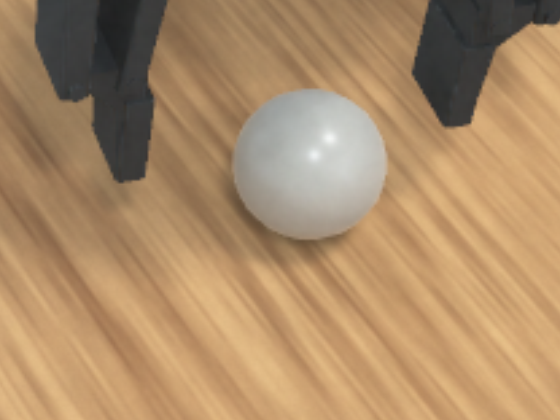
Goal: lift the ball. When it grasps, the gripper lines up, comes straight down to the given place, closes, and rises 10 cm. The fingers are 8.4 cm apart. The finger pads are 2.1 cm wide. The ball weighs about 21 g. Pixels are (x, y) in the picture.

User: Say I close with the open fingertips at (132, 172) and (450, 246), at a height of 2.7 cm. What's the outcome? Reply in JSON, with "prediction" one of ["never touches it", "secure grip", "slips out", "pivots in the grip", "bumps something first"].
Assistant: {"prediction": "slips out"}
